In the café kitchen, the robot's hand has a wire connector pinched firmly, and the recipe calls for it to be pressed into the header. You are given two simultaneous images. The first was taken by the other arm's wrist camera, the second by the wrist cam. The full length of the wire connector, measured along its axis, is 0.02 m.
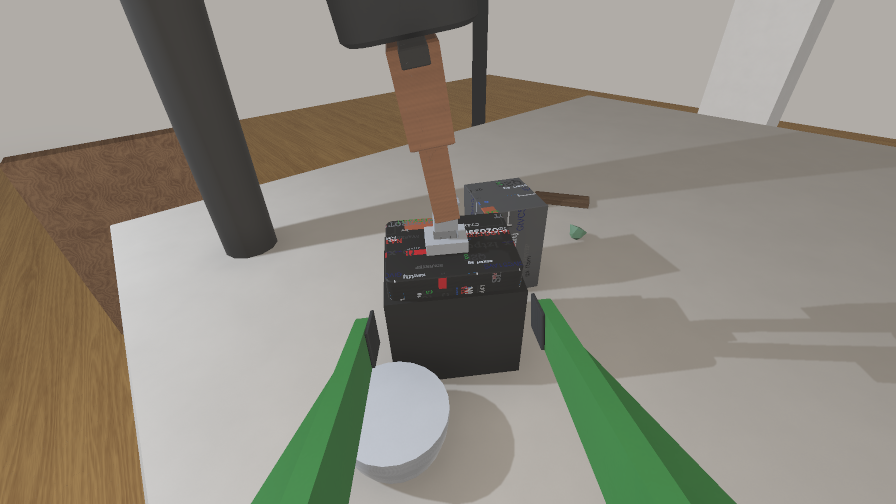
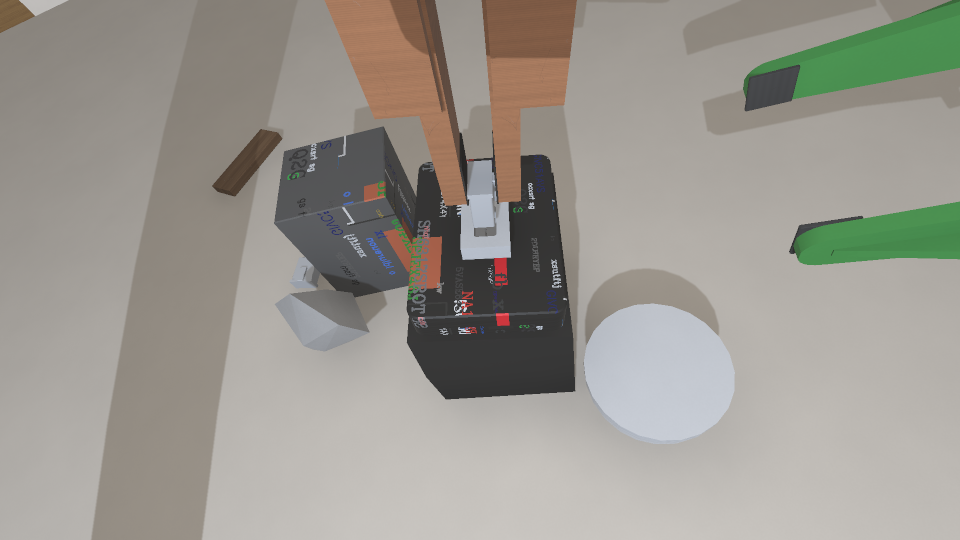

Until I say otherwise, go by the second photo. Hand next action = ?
It's lined up and straight, so slide it straight in.

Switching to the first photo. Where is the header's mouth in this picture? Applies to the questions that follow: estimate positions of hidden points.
(445, 234)

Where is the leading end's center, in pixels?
(445, 227)

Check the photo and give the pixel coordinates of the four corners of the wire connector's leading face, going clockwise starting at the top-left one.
(432, 224), (456, 222), (458, 230), (434, 232)

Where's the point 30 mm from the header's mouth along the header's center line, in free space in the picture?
(444, 193)

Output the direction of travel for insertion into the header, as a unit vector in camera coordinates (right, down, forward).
[0.02, 0.77, 0.64]

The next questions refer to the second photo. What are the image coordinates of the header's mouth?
(484, 220)

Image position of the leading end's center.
(483, 212)

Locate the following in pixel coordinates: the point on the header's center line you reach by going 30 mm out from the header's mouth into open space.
(478, 168)

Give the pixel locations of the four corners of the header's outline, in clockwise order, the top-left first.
(473, 206), (495, 205), (496, 235), (473, 237)

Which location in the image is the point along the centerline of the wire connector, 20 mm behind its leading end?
(479, 177)

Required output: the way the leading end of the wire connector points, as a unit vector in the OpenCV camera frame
[0.09, 0.52, 0.85]

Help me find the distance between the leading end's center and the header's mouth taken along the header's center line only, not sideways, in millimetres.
5 mm

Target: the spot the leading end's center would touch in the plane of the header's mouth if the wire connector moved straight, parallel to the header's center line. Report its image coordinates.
(484, 220)

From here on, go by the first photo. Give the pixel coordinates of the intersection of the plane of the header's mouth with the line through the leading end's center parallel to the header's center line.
(445, 234)
